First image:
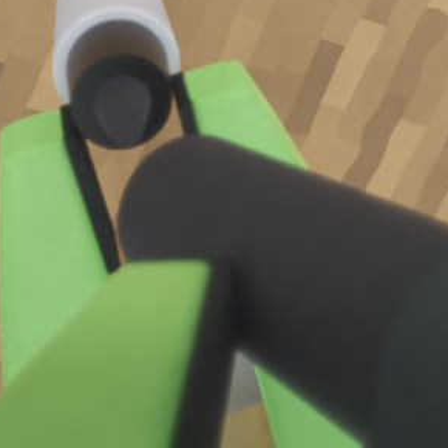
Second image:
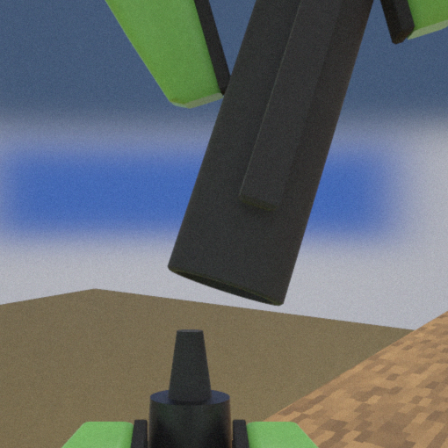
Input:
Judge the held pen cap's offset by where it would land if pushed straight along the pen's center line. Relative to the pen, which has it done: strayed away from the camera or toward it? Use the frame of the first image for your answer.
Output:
away
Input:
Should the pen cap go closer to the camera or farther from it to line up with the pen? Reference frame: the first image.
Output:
Closer
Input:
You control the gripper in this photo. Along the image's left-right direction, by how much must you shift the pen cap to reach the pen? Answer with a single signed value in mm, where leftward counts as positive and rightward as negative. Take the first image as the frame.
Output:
+4.8 mm
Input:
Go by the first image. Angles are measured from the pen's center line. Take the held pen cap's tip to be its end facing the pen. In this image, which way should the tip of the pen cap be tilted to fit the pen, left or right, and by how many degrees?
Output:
Right, 17.7 degrees
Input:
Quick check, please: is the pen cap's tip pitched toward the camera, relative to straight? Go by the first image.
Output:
No
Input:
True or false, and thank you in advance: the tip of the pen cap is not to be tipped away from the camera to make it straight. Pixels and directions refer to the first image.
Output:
True
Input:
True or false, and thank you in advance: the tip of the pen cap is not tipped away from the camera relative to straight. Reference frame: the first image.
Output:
False
